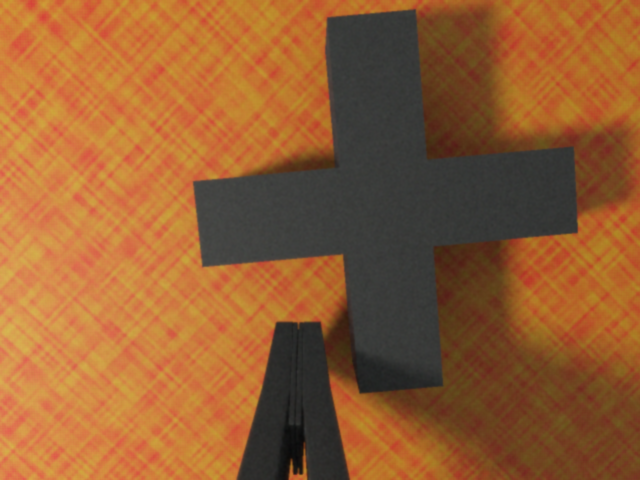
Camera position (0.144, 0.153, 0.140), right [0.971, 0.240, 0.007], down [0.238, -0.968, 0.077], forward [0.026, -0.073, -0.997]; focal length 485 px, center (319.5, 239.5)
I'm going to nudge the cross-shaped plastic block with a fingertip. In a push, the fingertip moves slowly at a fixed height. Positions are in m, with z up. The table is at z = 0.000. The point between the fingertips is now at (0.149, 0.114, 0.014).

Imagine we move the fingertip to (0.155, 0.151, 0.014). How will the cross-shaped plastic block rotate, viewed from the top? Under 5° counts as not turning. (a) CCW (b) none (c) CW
b

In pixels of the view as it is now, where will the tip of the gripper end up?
(358, 222)
